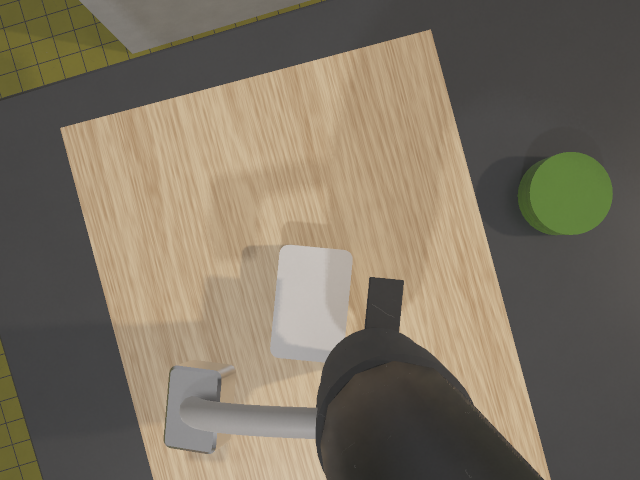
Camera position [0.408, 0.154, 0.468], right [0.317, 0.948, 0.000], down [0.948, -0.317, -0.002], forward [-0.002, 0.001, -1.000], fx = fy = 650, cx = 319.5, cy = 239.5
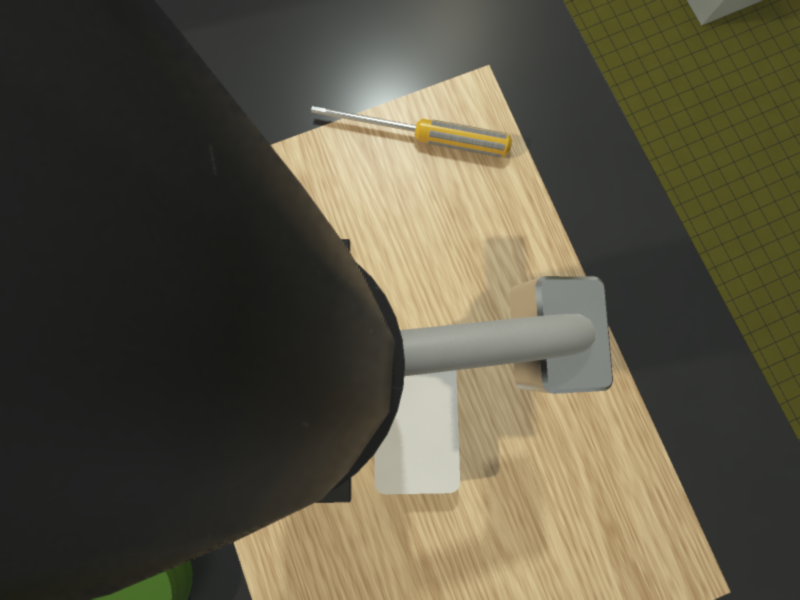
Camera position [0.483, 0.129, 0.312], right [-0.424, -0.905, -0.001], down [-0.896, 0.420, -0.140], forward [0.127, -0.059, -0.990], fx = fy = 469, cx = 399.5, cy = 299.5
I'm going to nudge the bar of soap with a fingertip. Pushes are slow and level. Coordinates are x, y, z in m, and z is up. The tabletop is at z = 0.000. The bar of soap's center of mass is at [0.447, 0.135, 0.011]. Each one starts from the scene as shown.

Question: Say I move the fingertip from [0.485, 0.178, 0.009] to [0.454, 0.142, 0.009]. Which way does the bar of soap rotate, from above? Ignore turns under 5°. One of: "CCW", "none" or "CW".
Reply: none

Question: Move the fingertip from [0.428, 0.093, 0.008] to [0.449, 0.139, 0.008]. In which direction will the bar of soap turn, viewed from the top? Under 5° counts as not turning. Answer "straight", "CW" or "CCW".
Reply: straight

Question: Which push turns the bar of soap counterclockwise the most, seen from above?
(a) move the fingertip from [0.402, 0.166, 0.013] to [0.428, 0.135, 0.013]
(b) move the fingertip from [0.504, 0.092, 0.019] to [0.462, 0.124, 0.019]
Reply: (a)

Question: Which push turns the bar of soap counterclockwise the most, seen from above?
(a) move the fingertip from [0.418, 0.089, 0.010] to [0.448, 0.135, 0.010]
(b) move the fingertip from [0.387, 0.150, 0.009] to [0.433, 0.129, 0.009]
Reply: (b)
